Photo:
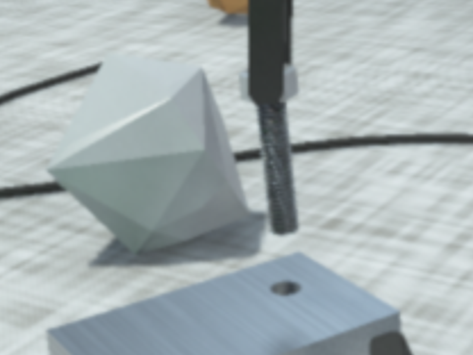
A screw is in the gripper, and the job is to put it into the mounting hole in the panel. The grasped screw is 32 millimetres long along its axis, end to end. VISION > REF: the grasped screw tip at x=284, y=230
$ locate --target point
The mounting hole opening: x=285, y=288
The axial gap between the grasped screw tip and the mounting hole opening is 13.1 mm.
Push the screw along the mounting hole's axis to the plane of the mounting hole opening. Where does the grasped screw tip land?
x=287, y=291
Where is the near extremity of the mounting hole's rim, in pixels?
x=285, y=295
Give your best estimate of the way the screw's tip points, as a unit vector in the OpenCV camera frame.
[0.10, 0.94, 0.32]
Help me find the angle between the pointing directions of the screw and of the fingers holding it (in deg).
7.5 degrees
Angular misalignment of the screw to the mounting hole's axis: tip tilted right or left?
Right
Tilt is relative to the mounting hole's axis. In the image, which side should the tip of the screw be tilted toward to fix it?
Left
